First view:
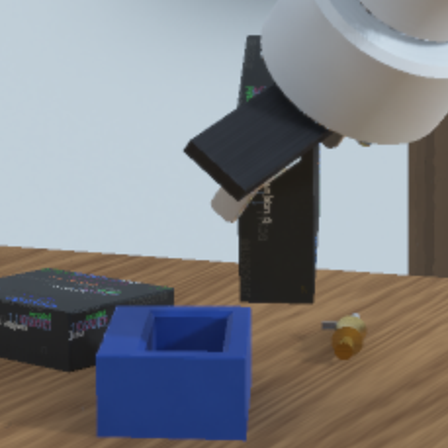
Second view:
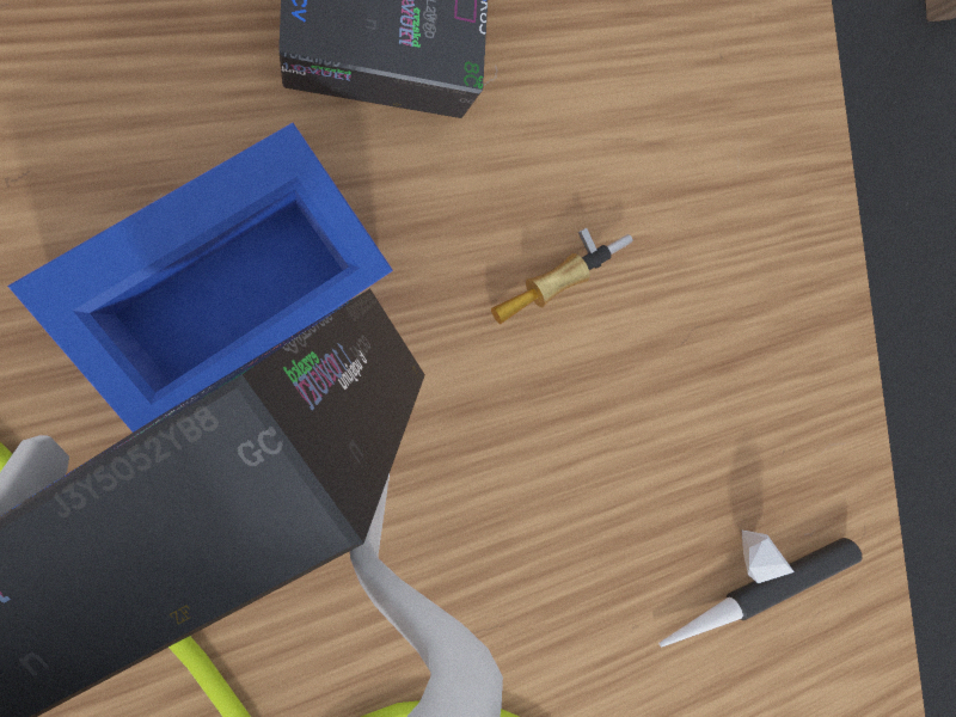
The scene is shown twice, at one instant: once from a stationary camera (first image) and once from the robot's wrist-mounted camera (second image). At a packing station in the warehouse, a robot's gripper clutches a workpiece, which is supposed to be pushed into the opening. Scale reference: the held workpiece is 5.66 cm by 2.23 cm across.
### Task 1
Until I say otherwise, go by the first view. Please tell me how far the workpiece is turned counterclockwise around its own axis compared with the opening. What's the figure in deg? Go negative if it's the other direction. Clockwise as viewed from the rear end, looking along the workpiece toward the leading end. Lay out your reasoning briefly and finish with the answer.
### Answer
Across its leading end, its midline runs from (248, 257) to (314, 258)
Matched to the opening, that would run from (248, 257) to (314, 257)
So it's rolled about 2° clockwise
Answer: -2
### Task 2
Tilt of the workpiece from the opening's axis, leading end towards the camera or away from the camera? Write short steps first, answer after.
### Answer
If it were straight, the workpiece would be seen about 79° from end-on
It's seen about 59° from end-on
Its rear end leans 79 - 59 = 20° towards the camera, so its leading end points away from the camera
Answer: Away
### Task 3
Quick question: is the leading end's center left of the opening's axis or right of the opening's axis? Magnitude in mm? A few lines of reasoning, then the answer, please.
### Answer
Leading end at (280, 257), opening at (186, 329)
Gap along the axis ≈ 24.4 mm
Pushed straight in, it lands at (281, 331)
Its miss has a component of 94.3 px right
Scale that way ≈ 3.15 px/mm
Offset = 94.3 / 3.15 = 29.9 mm
Answer: Right, 29.9 mm
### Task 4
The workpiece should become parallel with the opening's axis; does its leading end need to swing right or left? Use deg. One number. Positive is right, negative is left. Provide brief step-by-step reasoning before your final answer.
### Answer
Leading end at (280, 257)
30 mm back along its center line: (279, 177)
If it were straight, that would be at (280, 166)
The difference has a component of 1.5 px left
At about 3.26 px/mm, that's 1.5 / 3.26 = 0.5 mm
Its rear end leans asin(0.5 / 30) = 1° that way, so its leading end points right
Answer: -1
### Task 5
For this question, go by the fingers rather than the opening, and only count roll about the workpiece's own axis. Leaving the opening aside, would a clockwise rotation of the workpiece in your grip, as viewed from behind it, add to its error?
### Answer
No
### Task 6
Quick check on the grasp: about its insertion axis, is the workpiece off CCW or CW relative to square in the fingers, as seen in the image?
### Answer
CCW
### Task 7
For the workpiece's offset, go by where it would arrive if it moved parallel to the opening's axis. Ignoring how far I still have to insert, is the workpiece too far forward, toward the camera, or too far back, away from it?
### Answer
It's too far forward.
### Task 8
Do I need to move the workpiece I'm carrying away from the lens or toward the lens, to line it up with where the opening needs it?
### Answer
I need to move it away from the lens.
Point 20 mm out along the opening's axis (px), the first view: (186, 270)
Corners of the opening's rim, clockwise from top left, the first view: (155, 311), (227, 311), (221, 350), (142, 349)
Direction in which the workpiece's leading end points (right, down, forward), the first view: [0.15, 0.86, 0.49]
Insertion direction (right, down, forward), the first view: [0.05, 0.99, 0.16]
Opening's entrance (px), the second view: (225, 288)
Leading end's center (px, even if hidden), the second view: (293, 393)
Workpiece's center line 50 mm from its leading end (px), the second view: (174, 506)
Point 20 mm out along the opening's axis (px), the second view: (213, 282)
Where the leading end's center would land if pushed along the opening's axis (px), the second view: (295, 383)
